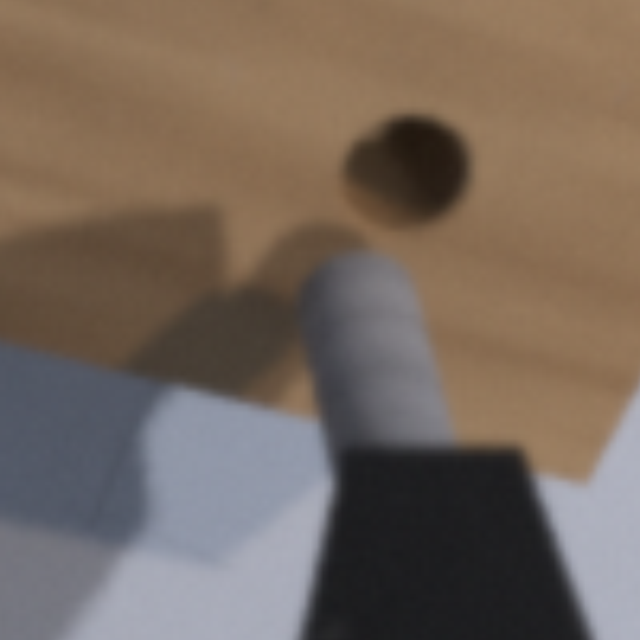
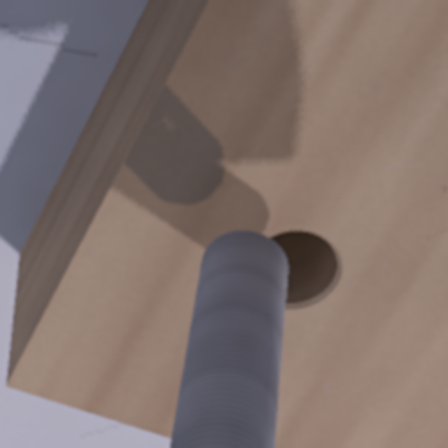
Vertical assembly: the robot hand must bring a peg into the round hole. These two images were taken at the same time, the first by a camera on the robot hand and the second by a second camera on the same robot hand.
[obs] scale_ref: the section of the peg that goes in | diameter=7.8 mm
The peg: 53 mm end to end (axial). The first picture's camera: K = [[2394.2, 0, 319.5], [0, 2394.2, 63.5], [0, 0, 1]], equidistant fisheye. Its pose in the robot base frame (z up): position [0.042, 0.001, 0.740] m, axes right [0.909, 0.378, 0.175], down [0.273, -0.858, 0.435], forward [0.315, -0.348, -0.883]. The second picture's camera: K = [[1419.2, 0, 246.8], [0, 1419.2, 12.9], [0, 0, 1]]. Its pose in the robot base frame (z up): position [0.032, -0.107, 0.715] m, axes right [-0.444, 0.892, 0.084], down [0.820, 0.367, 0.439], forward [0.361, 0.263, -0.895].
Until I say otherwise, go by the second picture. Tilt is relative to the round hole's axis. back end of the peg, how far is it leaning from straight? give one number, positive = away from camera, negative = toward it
-3.5°
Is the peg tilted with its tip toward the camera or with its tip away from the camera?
It's tilted 3.5° with its tip away from the camera.
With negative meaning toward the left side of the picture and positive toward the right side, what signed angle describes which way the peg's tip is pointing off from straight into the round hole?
+8.3°
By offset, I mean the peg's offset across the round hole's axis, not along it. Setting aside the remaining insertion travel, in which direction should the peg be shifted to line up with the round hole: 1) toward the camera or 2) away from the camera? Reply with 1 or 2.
2
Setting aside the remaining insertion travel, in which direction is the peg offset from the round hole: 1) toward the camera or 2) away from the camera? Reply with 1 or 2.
1
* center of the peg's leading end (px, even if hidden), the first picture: (353,291)
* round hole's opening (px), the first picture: (405,176)
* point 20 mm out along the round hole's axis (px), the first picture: (475,337)
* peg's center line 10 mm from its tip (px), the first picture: (378,394)
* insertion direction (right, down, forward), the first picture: [-0.18, -0.44, 0.88]
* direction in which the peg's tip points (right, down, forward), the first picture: [-0.14, -0.57, 0.81]
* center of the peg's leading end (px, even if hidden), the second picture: (245,262)
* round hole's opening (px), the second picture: (293,270)
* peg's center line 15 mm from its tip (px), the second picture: (232,366)
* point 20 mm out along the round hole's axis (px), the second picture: (321,414)
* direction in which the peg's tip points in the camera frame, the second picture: [0.07, -0.40, 0.91]
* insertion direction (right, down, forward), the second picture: [-0.08, -0.44, 0.89]
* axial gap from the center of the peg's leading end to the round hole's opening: 0.5 cm
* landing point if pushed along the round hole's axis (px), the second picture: (240,230)
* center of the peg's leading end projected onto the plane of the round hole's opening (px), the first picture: (339,252)
